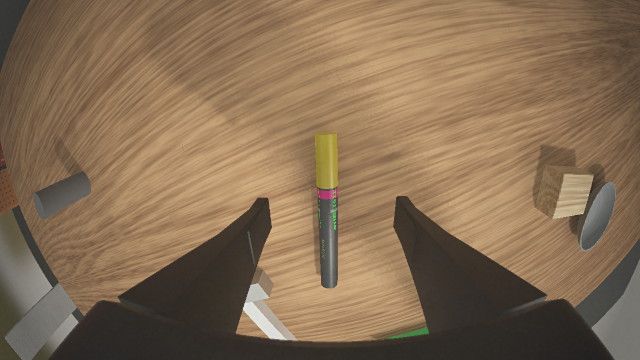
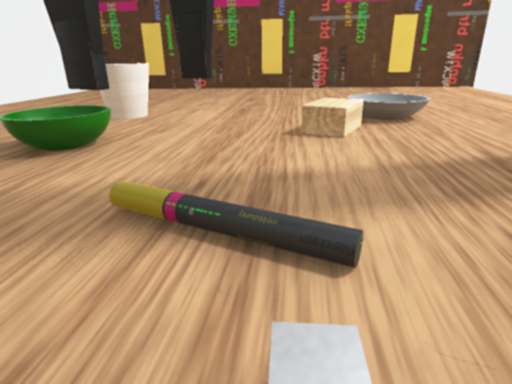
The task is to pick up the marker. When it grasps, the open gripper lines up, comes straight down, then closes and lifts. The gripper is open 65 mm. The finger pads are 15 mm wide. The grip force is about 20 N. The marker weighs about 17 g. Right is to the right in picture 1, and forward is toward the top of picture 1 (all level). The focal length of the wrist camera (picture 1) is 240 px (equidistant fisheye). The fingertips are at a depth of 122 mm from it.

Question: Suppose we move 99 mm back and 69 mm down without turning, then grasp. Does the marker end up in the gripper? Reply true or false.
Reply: true
